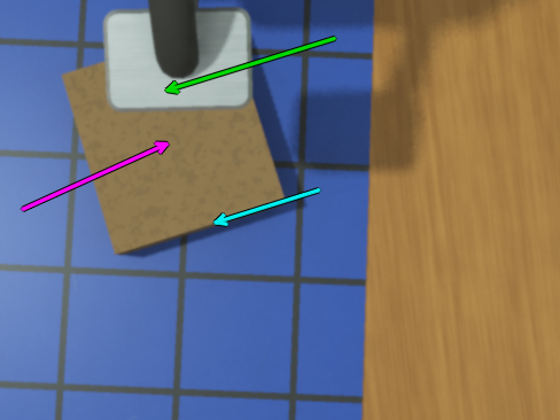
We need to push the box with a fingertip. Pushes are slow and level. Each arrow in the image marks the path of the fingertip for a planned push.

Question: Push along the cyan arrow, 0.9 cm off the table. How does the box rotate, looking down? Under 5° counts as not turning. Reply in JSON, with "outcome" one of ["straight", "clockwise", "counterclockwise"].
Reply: {"outcome": "clockwise"}
